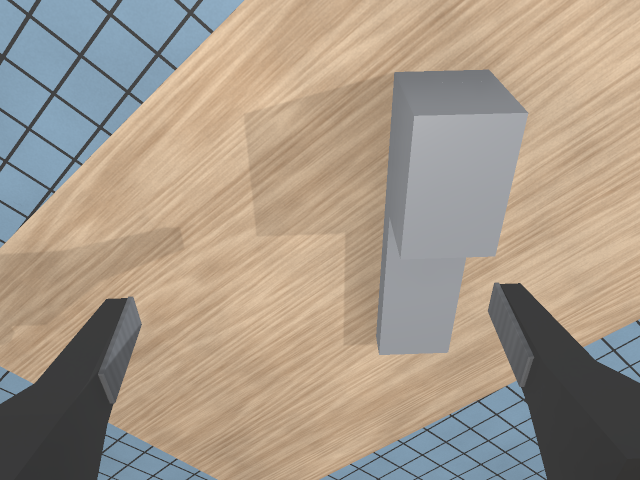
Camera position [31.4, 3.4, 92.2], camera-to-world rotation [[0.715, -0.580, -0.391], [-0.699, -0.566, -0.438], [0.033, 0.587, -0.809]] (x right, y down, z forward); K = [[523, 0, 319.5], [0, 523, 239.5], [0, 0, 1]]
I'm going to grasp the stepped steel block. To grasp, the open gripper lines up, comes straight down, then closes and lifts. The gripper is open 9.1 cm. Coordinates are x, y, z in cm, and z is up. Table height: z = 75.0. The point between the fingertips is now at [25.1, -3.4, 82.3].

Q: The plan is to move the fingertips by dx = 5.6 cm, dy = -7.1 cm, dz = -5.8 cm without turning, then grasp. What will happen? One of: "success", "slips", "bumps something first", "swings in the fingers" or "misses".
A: bumps something first

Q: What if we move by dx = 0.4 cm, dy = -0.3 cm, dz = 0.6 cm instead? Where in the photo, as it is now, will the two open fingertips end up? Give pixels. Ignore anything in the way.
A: [151, 325] and [517, 311]

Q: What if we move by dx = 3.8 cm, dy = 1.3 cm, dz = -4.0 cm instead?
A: [211, 114] and [535, 103]

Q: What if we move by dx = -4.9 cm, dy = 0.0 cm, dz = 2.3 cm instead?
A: [6, 471] and [357, 456]
